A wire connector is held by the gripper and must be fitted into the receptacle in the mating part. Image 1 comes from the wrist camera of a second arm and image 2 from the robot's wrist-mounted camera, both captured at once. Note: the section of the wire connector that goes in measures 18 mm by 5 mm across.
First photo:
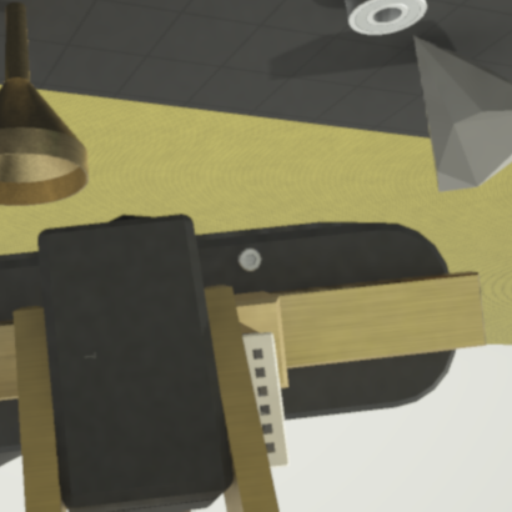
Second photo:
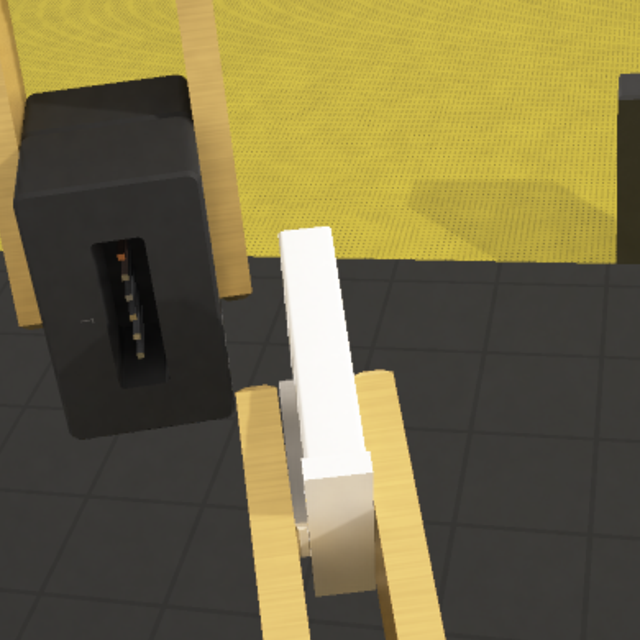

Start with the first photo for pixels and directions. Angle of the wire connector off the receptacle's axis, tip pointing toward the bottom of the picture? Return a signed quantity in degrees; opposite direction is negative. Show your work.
Tip at (263, 400)
10 mm back along its center line: (247, 396)
If it were straight, that would be at (254, 413)
The difference has a component of 16.8 px toward the top of the picture
At about 6.94 px/mm, that's 16.8 / 6.94 = 2.4 mm
Its tail end leans asin(2.4 / 10) = 14° that way, so its tip points toward the bottom of the picture
=> 14
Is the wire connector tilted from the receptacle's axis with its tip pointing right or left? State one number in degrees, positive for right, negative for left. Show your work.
Tip at (263, 400)
10 mm back along its center line: (247, 396)
If it were straight, that would be at (254, 413)
The difference has a component of 5.4 px left
At about 6.92 px/mm, that's 5.4 / 6.92 = 0.8 mm
Its tail end leans asin(0.8 / 10) = 5° that way, so its tip points right
=> 5
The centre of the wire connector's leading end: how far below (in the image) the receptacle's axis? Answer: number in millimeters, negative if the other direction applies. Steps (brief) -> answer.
Tip at (263, 400), receptacle at (128, 393)
Gap along the axis ≈ 3.3 mm
Pushed straight in, it lands at (267, 395)
Its miss has a component of 2.8 px toward the bottom of the picture
Scale that way ≈ 7.59 px/mm
Offset = 2.8 / 7.59 = 0.4 mm
=> 0.4
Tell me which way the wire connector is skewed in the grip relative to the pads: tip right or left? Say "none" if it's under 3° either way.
none
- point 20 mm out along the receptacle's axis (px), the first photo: (127, 419)
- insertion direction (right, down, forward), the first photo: [-0.01, -0.37, -0.93]
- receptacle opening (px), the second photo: (131, 316)
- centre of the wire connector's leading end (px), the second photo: (308, 289)
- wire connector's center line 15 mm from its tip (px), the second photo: (325, 410)
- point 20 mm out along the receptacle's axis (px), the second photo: (135, 444)
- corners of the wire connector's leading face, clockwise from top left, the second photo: (277, 229), (330, 223), (336, 342), (289, 347)
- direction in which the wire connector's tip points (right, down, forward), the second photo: [-0.10, -0.74, 0.66]
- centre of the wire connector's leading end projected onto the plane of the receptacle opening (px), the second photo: (304, 271)
